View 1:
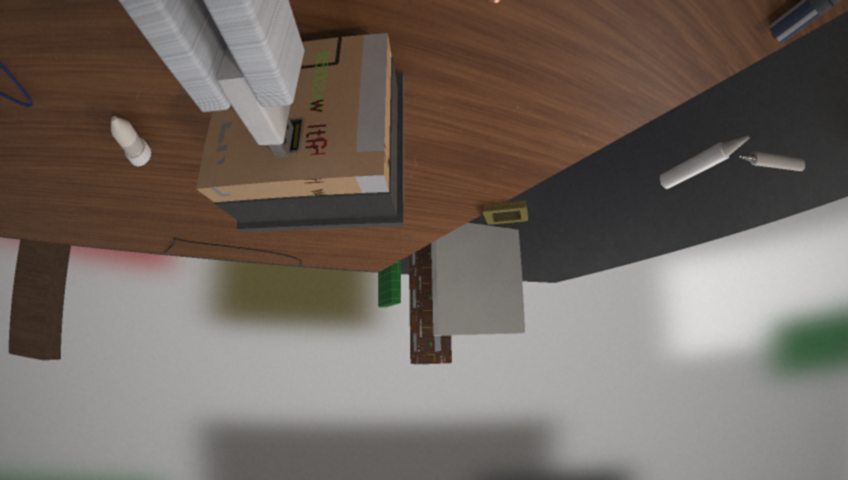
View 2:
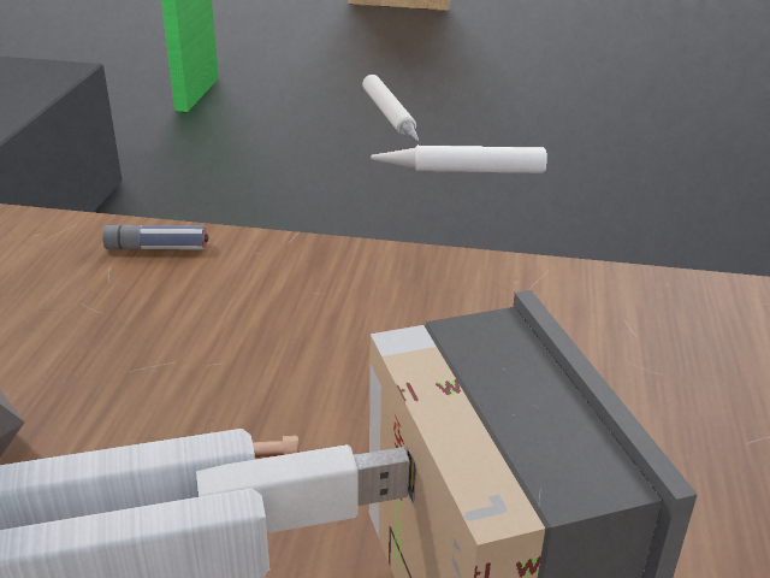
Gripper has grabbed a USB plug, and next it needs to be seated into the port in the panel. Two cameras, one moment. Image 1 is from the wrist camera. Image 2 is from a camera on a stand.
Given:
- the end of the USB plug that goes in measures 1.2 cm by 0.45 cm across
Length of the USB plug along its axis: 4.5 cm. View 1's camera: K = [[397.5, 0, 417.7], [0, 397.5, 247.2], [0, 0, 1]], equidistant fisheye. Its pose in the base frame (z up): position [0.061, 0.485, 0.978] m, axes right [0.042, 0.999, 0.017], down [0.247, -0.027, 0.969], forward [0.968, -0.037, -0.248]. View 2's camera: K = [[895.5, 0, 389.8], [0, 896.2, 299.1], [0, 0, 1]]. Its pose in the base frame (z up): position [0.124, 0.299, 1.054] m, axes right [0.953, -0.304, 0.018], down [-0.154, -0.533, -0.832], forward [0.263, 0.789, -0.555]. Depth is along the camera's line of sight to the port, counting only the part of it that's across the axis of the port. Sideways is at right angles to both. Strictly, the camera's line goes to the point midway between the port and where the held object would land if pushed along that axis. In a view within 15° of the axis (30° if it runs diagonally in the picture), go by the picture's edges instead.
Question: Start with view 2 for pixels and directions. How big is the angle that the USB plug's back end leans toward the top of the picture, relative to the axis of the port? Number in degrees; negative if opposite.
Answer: 2
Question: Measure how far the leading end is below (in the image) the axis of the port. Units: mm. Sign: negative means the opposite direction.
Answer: -1.2
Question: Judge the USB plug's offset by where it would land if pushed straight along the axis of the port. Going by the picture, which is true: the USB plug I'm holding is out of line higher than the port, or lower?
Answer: higher
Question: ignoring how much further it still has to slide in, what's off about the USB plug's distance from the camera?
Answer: it's too close
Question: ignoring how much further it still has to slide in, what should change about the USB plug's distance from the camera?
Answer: make it farther
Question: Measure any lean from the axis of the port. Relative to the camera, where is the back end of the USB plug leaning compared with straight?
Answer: Away from the camera
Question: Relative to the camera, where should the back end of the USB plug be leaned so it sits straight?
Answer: Toward the camera
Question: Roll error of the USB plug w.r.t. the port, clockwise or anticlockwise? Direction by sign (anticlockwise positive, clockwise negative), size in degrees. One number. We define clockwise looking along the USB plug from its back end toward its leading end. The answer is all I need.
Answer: -2
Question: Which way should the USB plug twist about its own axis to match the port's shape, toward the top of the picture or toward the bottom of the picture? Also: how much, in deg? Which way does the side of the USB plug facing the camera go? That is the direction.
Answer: 2° up
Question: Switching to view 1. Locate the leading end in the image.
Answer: (284, 142)
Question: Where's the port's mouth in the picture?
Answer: (293, 134)
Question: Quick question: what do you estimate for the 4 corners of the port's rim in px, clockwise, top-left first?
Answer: (288, 120), (302, 119), (298, 150), (284, 151)
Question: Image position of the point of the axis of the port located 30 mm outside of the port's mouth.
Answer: (261, 84)
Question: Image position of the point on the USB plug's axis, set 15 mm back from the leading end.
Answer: (271, 119)
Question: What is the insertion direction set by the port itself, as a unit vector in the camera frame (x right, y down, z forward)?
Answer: [0.04, 0.25, 0.97]
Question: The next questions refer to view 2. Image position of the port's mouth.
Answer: (410, 476)
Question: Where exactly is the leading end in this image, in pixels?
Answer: (406, 472)
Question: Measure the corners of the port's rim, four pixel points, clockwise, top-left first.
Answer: (407, 448), (415, 464), (413, 504), (406, 488)
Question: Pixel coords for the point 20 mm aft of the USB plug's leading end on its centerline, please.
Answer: (318, 487)
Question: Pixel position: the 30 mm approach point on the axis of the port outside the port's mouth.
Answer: (281, 504)
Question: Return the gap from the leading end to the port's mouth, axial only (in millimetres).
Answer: 1.8
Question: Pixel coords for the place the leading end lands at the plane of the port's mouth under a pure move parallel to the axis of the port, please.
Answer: (413, 470)
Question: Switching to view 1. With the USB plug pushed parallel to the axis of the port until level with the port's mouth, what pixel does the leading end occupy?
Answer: (286, 145)
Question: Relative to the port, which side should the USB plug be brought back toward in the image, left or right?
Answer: Right
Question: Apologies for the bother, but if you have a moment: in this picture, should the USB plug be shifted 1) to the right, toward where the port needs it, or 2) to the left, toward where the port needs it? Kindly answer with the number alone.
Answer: 1
